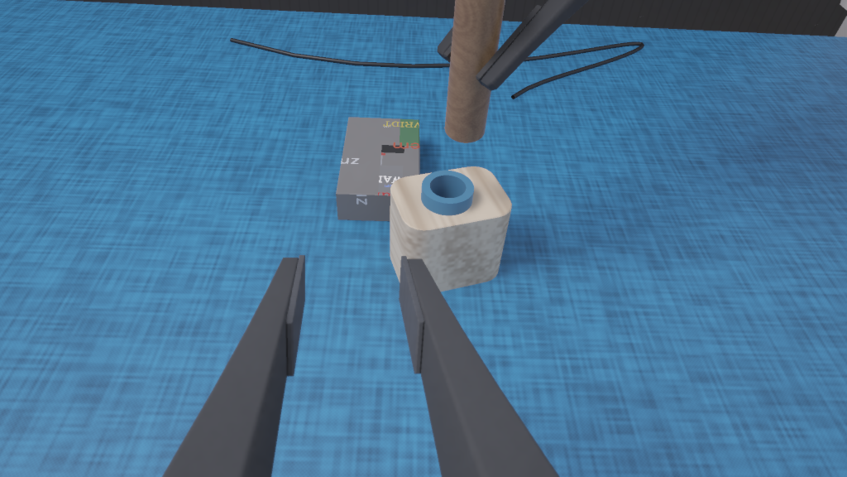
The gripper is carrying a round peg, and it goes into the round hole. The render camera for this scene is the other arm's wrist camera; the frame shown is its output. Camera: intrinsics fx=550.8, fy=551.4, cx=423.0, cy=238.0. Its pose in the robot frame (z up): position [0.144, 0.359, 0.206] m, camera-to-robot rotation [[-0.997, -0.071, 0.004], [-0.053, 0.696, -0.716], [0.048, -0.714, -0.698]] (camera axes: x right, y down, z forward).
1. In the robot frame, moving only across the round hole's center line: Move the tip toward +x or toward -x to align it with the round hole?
+x
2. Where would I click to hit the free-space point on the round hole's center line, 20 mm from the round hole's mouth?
[451, 149]
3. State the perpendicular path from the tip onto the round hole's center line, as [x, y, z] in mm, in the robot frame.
[4.1, -5.3, 0.0]
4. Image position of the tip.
[464, 132]
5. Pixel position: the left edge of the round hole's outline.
[430, 184]
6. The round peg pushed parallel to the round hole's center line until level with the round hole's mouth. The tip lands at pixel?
[457, 194]
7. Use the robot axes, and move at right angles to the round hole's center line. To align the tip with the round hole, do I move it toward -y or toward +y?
-y
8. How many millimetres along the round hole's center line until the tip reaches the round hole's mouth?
32.4 mm
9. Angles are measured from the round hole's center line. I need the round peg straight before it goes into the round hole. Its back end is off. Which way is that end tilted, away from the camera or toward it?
Toward the camera.
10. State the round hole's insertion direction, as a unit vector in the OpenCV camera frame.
[-0.05, 0.71, 0.70]
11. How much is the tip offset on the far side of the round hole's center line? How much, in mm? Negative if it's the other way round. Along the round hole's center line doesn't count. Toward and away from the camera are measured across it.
-5.1
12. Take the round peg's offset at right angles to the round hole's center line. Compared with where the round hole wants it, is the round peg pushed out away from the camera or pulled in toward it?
Pulled in
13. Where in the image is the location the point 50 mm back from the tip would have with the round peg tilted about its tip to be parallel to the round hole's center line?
[479, 5]
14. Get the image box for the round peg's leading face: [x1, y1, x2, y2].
[448, 121, 480, 143]
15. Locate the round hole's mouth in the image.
[447, 186]
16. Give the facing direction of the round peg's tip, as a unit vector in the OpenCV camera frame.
[-0.03, 0.62, 0.79]
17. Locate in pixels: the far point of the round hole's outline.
[449, 175]
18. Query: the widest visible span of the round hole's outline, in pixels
36 px
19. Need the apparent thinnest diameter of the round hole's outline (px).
23 px
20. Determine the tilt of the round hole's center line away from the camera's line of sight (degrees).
51 degrees
